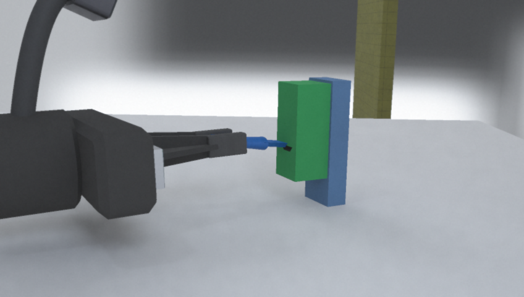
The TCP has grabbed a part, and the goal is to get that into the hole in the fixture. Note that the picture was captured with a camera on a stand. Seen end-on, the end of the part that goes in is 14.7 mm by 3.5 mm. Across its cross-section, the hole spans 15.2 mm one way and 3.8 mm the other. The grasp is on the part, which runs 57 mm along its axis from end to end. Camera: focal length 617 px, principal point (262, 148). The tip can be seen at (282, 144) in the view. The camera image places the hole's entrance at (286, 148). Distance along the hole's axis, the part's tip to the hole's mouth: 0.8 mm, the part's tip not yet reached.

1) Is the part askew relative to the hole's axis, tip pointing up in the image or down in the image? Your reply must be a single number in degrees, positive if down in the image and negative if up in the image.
6

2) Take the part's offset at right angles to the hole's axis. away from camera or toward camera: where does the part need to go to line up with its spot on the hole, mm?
toward camera, 5.0 mm

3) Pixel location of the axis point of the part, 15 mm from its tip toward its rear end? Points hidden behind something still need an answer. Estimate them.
(264, 143)

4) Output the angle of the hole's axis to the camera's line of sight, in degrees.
60

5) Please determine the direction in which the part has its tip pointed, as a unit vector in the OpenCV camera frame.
[0.84, 0.03, 0.54]

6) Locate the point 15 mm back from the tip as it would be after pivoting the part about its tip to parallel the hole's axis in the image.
(264, 145)

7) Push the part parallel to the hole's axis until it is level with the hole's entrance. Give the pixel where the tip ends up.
(283, 143)

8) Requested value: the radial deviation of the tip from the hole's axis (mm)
6.0
